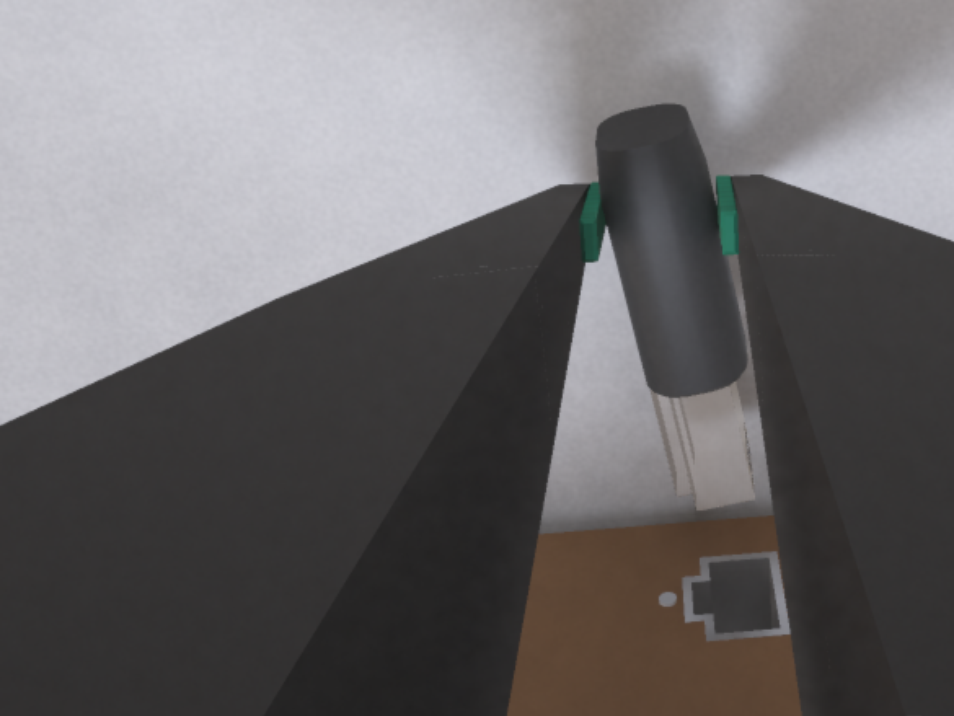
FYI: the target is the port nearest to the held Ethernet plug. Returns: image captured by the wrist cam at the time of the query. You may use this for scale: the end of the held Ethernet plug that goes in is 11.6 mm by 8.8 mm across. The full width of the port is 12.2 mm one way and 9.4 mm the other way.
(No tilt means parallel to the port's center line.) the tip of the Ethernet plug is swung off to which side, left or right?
right
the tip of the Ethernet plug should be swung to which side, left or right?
left
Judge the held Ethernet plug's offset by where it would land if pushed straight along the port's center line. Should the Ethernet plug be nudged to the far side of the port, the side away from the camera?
No
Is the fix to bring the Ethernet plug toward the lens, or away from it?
Toward the lens, 4.2 mm.
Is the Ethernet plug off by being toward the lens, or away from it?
Away from the lens, 4.2 mm.
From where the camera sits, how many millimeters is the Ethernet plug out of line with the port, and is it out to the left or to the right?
1.5 mm, to the left
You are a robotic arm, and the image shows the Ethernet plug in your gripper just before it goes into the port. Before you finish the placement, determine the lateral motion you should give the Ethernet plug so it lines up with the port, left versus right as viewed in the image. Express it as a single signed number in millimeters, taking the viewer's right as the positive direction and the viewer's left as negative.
+1.5 mm
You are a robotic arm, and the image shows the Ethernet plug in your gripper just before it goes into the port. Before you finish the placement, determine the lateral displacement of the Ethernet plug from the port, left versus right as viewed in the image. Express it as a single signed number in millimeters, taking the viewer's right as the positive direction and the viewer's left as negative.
-1.5 mm
